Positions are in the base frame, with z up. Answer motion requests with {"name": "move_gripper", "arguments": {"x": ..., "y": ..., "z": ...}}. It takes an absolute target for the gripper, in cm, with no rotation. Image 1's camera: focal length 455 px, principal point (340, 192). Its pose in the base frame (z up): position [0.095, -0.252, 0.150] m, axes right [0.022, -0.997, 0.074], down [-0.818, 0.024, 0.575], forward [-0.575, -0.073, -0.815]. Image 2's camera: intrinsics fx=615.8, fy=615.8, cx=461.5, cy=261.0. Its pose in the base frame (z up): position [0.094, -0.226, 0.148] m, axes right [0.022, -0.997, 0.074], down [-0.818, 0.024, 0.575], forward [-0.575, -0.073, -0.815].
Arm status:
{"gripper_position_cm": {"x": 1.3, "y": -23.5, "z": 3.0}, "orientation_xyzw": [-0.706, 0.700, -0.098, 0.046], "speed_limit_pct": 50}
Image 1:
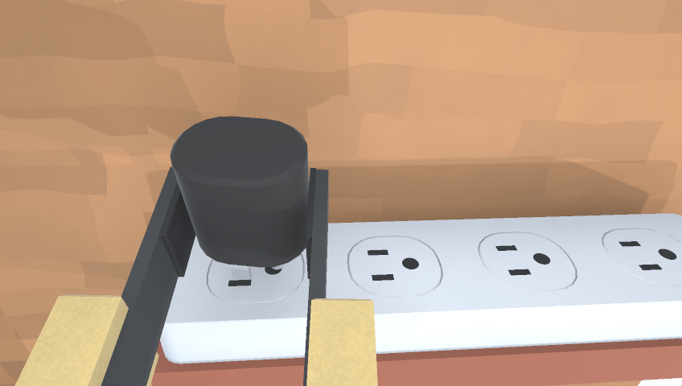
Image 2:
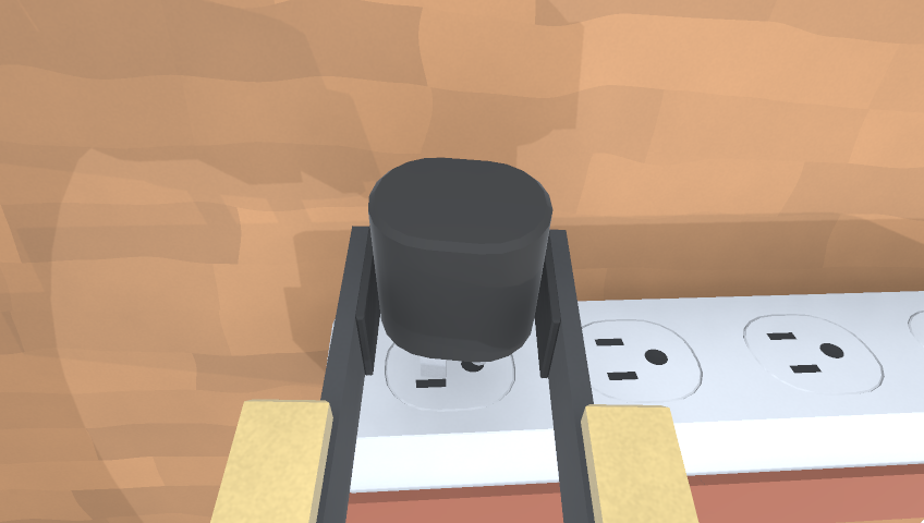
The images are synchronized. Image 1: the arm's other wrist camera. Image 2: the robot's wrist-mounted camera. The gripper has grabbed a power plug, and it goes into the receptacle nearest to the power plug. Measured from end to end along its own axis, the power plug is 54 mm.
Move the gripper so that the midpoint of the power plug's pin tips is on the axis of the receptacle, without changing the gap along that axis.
{"name": "move_gripper", "arguments": {"x": 1.3, "y": -23.3, "z": 3.1}}
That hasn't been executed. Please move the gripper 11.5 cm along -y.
{"name": "move_gripper", "arguments": {"x": 1.3, "y": -35.0, "z": 3.0}}
